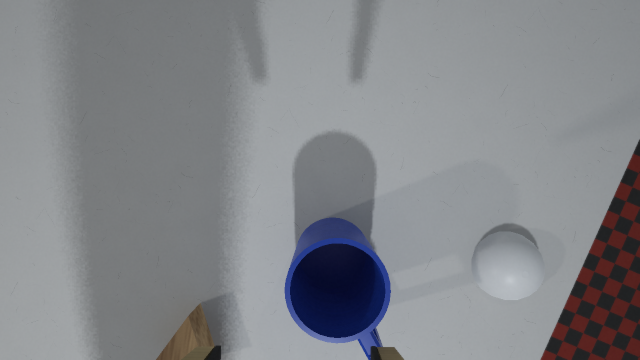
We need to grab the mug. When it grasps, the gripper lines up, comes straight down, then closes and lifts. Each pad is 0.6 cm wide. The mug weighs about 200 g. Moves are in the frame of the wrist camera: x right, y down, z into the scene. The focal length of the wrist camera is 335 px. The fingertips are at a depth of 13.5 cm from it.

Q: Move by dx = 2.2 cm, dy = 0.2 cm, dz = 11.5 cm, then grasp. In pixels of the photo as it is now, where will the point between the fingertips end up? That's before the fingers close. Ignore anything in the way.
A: (336, 275)

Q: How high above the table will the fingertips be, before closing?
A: 6.4 cm

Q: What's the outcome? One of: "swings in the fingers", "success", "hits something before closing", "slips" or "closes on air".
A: hits something before closing

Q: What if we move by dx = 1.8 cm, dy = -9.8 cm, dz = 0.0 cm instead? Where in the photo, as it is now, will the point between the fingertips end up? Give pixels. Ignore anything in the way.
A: (339, 108)

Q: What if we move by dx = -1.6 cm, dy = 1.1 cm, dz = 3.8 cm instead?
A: (271, 335)

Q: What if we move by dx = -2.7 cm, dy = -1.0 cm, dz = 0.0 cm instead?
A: (227, 328)

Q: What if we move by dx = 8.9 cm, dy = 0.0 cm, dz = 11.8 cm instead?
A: (424, 271)

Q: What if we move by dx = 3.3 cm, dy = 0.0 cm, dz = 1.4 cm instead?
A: (372, 335)

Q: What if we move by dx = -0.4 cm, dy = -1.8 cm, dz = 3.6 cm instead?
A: (292, 281)

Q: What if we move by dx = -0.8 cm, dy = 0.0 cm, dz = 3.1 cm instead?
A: (283, 319)
